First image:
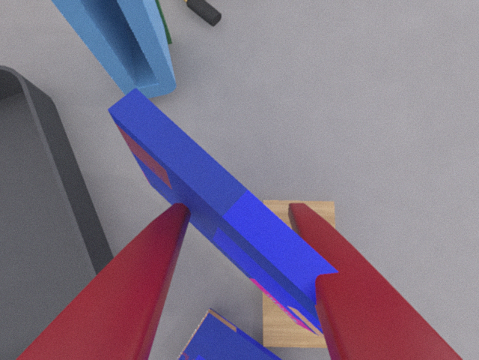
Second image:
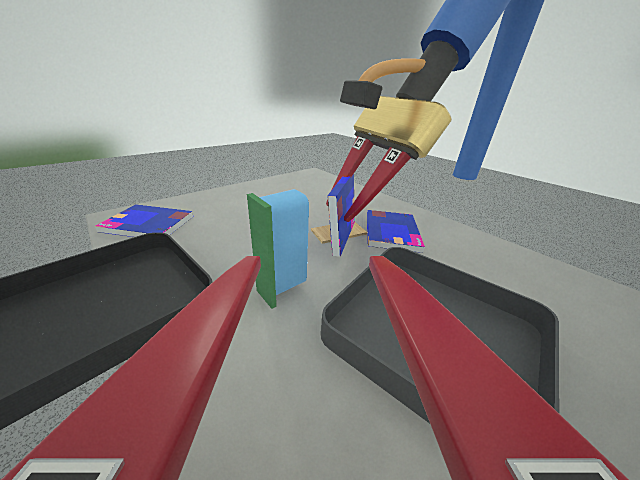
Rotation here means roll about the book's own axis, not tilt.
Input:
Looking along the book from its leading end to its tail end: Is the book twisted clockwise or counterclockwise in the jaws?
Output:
Counterclockwise
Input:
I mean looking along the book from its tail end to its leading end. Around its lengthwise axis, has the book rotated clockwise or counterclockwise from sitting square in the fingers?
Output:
Clockwise
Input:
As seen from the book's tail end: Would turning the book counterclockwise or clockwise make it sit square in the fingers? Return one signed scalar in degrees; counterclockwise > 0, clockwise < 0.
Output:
11
